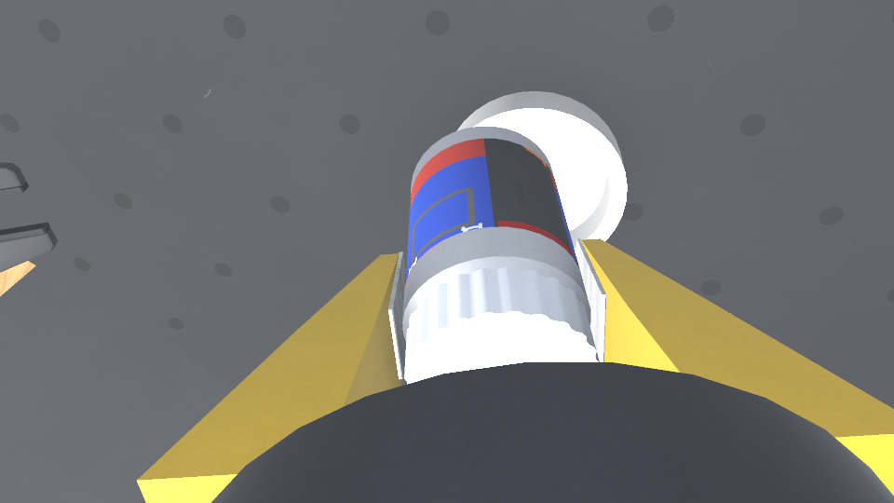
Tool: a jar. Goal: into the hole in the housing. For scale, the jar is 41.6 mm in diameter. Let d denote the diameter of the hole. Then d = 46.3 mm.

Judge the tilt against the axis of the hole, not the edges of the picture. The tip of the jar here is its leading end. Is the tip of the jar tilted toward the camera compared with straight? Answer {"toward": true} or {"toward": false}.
{"toward": true}

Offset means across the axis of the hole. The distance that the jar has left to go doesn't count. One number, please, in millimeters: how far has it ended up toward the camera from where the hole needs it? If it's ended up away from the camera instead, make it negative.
+4 mm

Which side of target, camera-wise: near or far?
Near.

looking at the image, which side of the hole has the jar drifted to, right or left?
left

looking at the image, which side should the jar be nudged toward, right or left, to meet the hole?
right

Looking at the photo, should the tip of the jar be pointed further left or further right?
It should be pointed further right.

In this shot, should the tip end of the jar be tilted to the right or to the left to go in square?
It should be tilted to the right.
